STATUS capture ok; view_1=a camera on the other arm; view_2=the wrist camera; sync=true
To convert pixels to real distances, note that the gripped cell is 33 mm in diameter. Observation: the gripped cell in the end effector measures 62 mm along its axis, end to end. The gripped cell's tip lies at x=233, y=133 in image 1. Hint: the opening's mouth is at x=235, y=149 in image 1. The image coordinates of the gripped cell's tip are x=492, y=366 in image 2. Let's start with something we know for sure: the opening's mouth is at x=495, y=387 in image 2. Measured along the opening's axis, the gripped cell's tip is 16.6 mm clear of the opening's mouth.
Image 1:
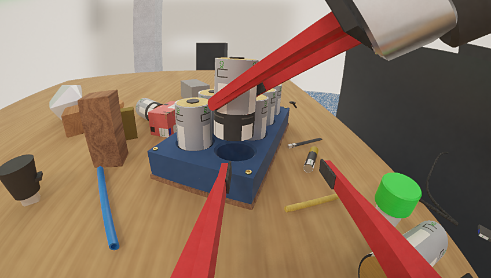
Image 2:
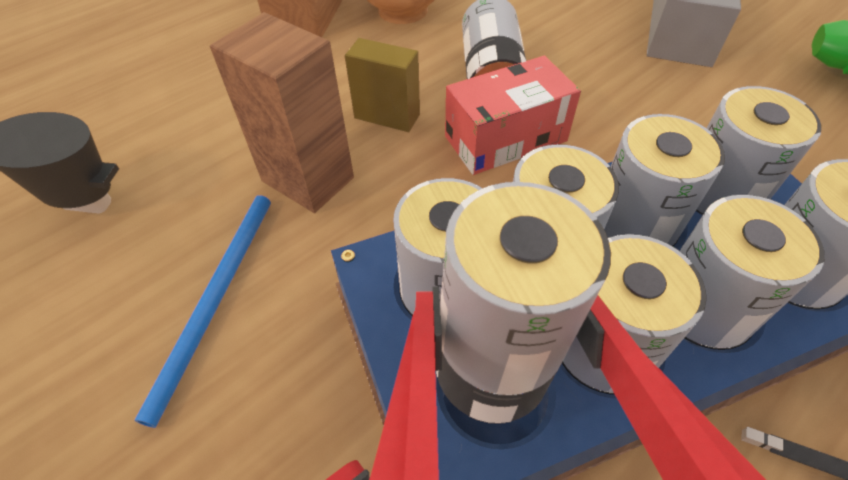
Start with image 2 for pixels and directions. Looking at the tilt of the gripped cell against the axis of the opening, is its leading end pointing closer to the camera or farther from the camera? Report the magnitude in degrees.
1° closer

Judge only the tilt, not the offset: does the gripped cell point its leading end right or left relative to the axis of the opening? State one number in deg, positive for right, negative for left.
-1

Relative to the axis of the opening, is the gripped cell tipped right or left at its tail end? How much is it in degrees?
1° right

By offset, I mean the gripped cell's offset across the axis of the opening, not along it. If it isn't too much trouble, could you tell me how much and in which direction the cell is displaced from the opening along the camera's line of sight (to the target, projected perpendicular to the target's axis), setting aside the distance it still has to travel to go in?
0.8 mm toward the camera

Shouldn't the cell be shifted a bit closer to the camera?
No
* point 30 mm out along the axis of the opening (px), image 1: x=236, y=117
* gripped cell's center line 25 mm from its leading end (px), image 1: x=234, y=104
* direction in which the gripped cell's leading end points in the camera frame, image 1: [-0.05, 0.91, 0.40]
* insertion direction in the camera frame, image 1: [-0.04, 0.90, 0.43]
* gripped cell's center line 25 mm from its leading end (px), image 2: x=503, y=325
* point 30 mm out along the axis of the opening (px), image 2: x=506, y=346
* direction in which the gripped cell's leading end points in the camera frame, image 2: [-0.01, 0.61, 0.79]
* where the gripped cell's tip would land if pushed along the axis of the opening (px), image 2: x=487, y=387
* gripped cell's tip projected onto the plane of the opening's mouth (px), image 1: x=233, y=150

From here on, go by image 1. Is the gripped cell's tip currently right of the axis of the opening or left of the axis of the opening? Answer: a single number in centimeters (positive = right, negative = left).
-0.17

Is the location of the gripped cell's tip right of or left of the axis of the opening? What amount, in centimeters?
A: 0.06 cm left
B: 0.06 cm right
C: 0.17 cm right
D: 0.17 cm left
D

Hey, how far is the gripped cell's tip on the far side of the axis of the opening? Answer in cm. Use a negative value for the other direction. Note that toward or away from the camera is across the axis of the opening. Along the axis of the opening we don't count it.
-0.19
